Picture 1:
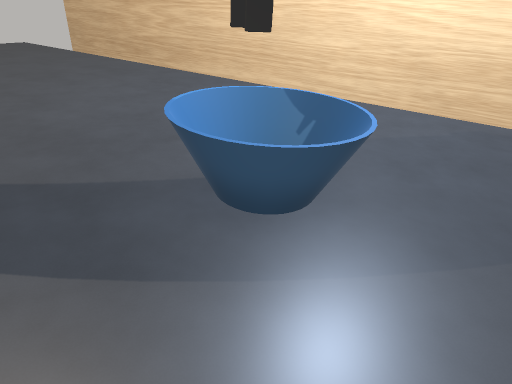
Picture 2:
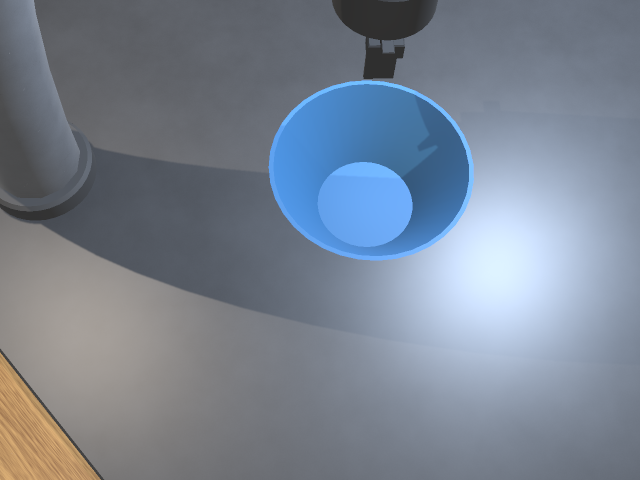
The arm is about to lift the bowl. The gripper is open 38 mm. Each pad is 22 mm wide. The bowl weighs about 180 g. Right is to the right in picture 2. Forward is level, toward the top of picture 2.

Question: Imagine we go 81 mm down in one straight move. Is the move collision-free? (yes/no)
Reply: yes
